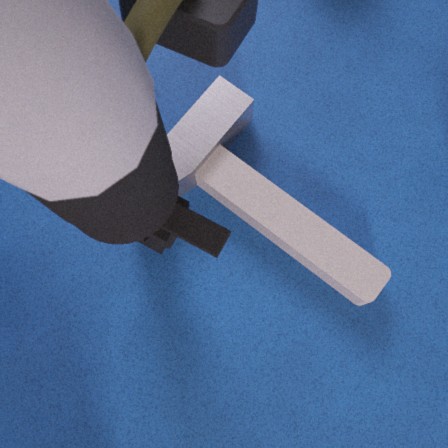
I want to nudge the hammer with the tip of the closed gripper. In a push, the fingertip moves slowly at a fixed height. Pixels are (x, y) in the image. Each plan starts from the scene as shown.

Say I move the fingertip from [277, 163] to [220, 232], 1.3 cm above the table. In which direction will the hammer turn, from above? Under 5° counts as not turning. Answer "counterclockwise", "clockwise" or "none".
clockwise

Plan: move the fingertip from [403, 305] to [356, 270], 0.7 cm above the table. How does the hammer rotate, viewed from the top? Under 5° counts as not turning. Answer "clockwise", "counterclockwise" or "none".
none

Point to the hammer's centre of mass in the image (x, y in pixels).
[201, 152]
